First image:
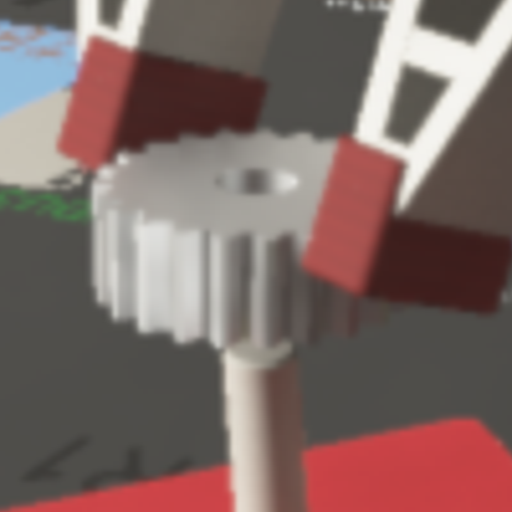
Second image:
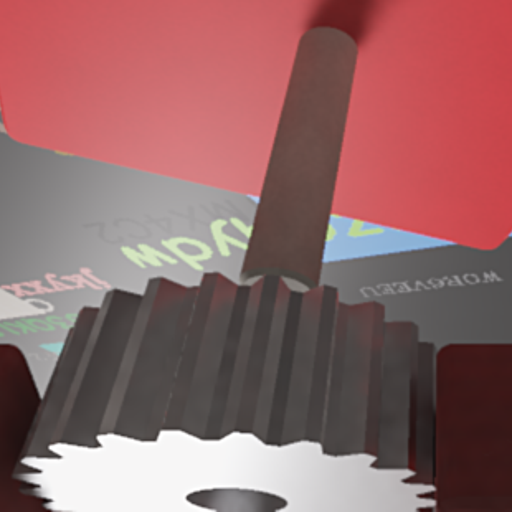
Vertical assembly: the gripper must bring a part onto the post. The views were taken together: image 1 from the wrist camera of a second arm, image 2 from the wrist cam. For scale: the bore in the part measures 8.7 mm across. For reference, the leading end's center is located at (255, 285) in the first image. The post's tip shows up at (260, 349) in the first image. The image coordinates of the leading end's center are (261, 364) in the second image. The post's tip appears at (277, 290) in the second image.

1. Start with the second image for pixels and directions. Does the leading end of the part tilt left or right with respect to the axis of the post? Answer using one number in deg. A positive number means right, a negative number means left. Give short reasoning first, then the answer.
Leading end at (261, 364)
10 mm back along its center line: (241, 475)
If it were straight, that would be at (238, 476)
The difference has a component of 3.2 px right
At about 11.55 px/mm, that's 3.2 / 11.55 = 0.3 mm
Its back end leans asin(0.3 / 10) = 2° that way, so its leading end points left
=> -2
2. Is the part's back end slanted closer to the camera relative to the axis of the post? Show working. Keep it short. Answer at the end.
If it were straight, the part would be seen about 72° from end-on
It's seen about 68° from end-on
Its back end leans 72 - 68 = 4° closer to the camera, so its leading end points farther from the camera
=> yes
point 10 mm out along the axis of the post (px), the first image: (254, 265)
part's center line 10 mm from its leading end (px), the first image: (256, 199)
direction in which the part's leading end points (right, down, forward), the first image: [-0.04, 0.94, 0.34]
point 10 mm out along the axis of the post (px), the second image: (257, 387)
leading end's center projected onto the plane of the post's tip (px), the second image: (277, 290)
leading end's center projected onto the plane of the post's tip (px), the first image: (260, 349)
